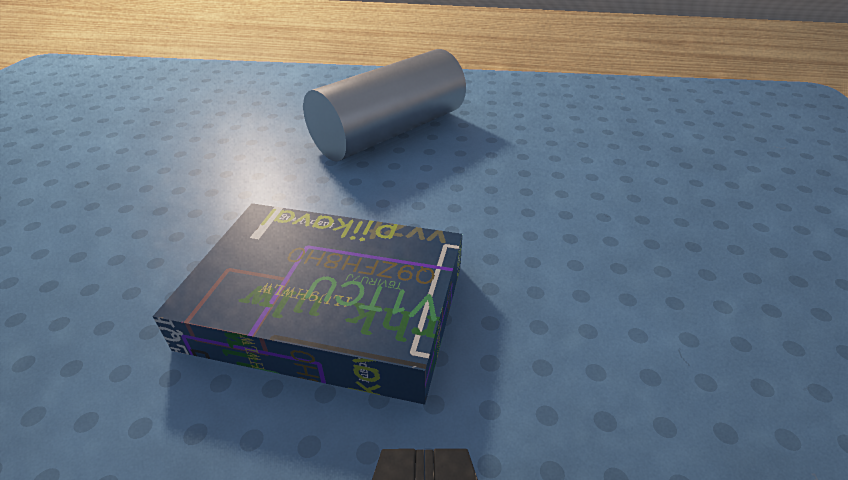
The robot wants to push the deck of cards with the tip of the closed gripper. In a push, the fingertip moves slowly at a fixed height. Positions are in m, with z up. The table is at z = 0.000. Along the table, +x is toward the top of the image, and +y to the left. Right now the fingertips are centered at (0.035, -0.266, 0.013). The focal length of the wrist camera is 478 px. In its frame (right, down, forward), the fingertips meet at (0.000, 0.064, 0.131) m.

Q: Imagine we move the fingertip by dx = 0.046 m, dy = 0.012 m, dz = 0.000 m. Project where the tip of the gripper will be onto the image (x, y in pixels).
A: (389, 339)

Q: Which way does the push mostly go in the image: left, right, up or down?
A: up

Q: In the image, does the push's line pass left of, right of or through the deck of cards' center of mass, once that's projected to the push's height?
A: Right of it

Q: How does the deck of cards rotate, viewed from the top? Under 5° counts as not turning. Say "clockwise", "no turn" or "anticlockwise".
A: anticlockwise

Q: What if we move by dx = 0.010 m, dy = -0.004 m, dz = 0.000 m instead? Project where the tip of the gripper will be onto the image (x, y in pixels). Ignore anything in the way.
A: (439, 438)

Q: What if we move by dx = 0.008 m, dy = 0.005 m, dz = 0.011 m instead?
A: (405, 425)

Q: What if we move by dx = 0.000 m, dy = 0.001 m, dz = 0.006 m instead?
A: (421, 464)
